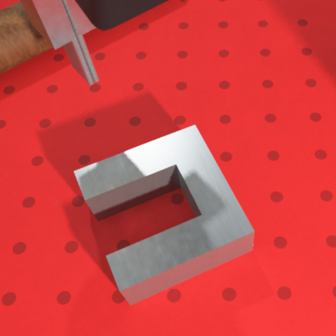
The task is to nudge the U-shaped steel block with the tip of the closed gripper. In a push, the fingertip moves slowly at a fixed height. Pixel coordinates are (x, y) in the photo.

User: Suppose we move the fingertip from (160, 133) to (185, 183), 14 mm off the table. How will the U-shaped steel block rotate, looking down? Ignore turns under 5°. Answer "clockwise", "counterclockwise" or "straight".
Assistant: clockwise

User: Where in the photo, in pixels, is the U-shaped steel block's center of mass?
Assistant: (172, 207)

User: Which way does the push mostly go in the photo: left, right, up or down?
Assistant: down
